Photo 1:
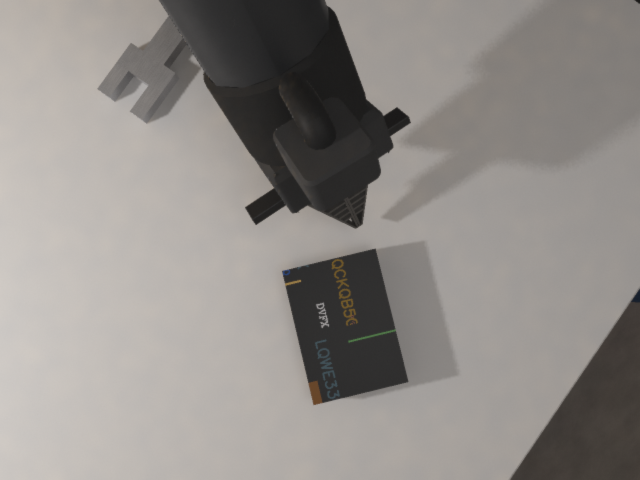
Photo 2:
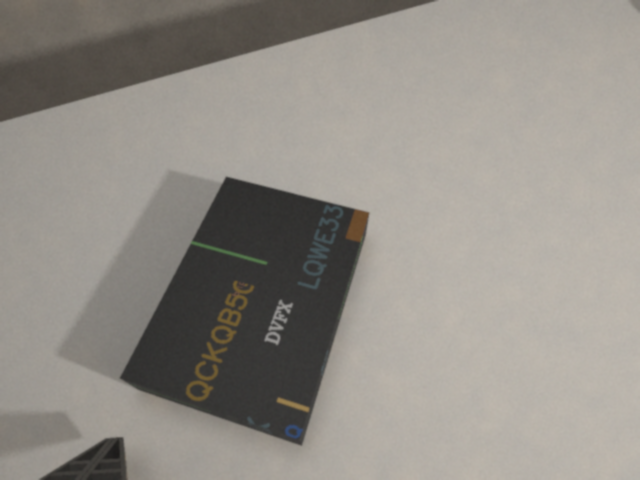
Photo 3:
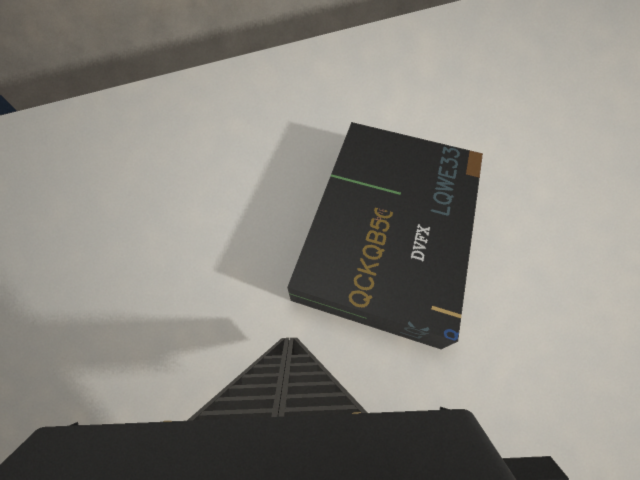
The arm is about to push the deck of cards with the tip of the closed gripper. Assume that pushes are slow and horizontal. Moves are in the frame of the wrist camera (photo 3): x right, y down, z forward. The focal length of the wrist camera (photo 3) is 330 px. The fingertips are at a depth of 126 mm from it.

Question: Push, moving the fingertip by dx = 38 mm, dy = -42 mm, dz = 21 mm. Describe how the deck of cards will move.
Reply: It slides along with almost no turn.

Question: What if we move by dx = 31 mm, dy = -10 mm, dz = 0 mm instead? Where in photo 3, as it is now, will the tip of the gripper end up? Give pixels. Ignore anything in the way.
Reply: (372, 321)

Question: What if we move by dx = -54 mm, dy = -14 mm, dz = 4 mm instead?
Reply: (155, 308)

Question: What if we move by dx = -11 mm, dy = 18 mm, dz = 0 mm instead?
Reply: (260, 394)
